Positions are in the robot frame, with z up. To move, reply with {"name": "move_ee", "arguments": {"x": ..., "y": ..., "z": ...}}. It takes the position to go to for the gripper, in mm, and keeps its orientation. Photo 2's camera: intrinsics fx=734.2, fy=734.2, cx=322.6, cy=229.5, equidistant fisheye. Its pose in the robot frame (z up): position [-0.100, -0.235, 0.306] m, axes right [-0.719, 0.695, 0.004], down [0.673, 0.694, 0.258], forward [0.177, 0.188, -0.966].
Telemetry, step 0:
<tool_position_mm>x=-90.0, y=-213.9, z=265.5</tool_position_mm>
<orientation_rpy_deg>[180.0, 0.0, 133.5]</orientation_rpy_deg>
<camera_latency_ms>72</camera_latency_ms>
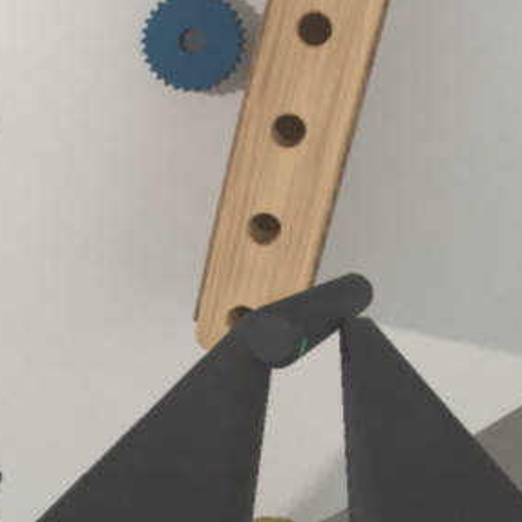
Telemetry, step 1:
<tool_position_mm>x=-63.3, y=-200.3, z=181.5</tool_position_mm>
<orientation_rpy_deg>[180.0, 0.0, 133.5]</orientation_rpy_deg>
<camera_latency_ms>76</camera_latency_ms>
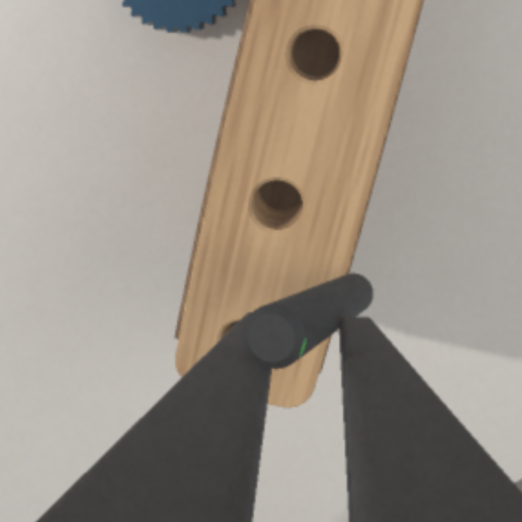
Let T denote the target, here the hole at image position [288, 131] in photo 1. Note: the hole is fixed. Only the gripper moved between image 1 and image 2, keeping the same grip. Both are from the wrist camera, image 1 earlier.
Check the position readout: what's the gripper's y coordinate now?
-200.3 mm
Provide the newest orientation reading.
[180.0, 0.0, 133.5]
